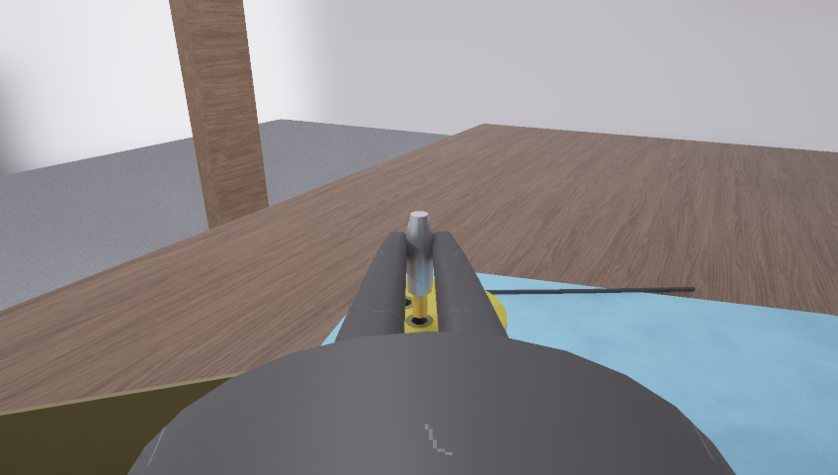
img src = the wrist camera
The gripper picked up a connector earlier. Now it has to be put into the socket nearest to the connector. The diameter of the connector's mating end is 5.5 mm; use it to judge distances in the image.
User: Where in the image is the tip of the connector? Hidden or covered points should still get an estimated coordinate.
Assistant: [420, 316]
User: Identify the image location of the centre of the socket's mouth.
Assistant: [419, 320]
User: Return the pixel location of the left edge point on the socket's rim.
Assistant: [411, 320]
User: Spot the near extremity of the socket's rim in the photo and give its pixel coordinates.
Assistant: [419, 324]
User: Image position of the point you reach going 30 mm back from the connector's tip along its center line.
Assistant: [419, 240]
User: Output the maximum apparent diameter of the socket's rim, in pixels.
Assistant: 16 px
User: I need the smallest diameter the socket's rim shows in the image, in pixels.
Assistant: 8 px
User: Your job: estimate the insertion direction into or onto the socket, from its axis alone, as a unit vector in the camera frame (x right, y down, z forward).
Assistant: [0.01, 0.92, 0.38]
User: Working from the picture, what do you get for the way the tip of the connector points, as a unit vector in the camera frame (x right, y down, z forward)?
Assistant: [0.01, 0.92, 0.38]
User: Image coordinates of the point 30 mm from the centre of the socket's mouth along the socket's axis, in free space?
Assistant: [418, 245]
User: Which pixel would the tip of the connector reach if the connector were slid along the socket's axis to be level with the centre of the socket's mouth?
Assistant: [420, 319]
